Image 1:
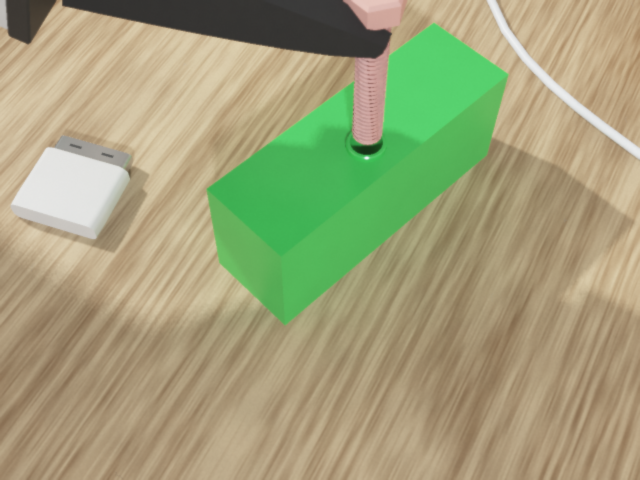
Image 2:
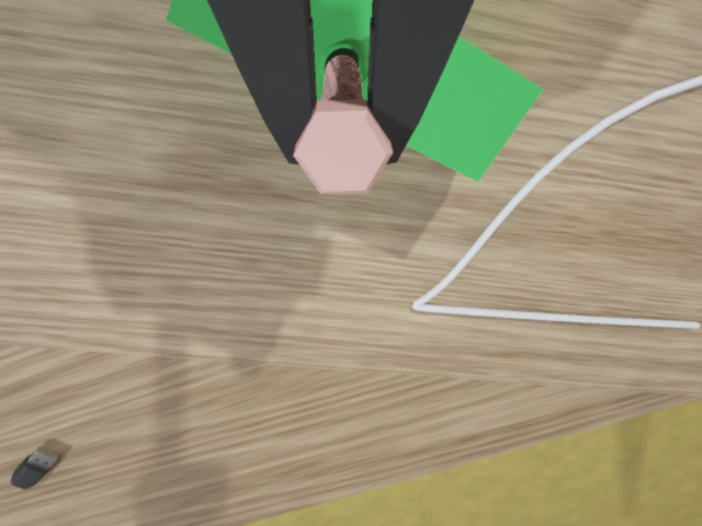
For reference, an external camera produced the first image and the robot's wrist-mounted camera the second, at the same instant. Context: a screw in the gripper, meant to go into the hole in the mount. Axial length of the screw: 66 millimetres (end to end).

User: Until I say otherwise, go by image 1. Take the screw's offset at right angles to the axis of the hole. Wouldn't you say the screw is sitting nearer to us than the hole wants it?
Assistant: Yes
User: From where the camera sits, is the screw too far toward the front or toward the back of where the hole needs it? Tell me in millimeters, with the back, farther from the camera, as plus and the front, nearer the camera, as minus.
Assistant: -0.8 mm
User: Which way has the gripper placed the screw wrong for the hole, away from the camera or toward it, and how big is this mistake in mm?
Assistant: Toward the camera, 0.8 mm.
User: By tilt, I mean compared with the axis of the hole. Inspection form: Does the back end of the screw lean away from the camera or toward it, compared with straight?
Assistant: The back end leans 4° toward the camera.
